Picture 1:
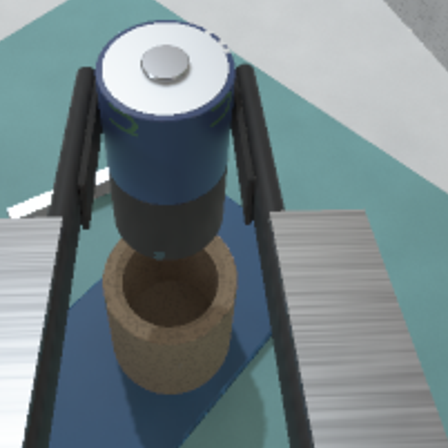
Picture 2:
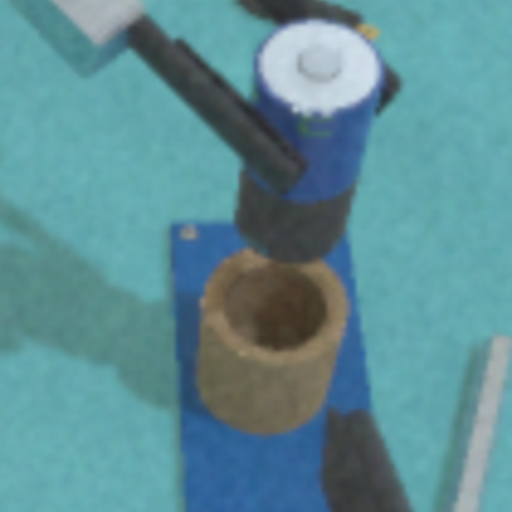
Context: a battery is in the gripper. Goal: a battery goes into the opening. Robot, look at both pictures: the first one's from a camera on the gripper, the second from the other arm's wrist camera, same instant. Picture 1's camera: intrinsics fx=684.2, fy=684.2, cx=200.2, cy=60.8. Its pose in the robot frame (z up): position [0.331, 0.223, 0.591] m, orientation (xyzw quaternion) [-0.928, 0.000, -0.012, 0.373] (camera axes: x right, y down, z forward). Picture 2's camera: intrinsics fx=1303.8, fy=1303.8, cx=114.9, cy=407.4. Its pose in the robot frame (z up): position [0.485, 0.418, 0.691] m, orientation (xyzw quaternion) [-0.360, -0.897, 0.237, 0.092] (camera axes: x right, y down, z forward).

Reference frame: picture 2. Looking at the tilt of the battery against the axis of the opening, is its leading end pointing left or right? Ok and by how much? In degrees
0 deg
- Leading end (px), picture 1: (169, 210)
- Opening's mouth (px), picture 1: (170, 276)
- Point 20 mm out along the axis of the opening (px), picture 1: (169, 239)
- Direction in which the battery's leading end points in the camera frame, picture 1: [-0.02, 0.69, 0.72]
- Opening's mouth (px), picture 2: (275, 301)
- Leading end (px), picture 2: (290, 220)
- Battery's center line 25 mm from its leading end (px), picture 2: (303, 148)
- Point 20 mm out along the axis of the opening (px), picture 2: (284, 255)
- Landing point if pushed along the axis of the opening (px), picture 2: (275, 301)
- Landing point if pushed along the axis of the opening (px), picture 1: (170, 276)

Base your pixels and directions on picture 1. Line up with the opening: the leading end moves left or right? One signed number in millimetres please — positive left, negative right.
0.0
